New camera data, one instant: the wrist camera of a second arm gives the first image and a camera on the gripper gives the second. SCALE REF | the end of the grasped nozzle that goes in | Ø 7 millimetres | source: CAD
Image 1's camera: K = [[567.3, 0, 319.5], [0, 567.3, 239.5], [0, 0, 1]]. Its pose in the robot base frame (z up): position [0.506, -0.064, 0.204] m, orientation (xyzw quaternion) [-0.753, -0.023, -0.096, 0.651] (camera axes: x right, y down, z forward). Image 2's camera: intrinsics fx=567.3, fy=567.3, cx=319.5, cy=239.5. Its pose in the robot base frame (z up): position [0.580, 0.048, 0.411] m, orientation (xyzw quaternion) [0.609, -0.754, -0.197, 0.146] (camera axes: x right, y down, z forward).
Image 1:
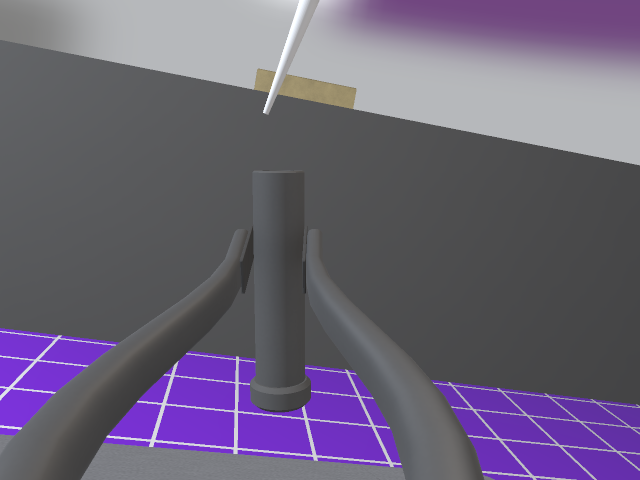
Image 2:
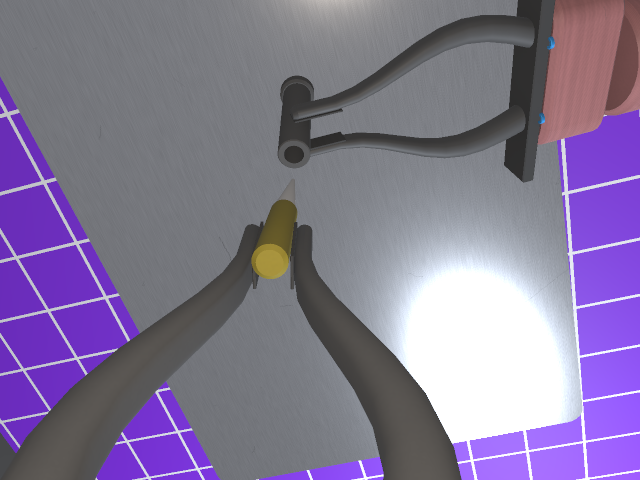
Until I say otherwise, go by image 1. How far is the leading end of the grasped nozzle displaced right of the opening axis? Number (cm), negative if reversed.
-0.30

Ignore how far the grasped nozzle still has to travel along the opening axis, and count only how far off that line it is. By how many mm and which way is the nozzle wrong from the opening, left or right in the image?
3.0 mm left

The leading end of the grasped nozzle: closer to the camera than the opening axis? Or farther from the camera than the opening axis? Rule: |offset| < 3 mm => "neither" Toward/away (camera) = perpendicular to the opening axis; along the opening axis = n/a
neither

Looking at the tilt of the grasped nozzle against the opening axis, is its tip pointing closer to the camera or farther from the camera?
Farther

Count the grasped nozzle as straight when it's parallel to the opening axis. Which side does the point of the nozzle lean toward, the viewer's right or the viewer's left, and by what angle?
The viewer's left, 22°
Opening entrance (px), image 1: (278, 170)
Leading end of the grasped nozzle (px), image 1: (265, 113)
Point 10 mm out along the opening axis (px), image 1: (278, 129)
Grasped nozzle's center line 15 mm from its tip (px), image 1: (288, 55)
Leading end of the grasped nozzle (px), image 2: (293, 180)
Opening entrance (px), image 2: (293, 154)
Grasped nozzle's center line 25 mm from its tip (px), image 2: (289, 193)
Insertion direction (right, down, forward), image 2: [-0.01, -0.62, 0.78]
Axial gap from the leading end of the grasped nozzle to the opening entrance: 1.39 cm
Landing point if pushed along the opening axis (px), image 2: (294, 161)
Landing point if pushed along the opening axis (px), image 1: (266, 170)

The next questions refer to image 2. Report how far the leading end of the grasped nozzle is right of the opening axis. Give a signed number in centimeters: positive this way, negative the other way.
0.02

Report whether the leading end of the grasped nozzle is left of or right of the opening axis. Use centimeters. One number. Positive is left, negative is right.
-0.02

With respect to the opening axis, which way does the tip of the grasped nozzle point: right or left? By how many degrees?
2° right
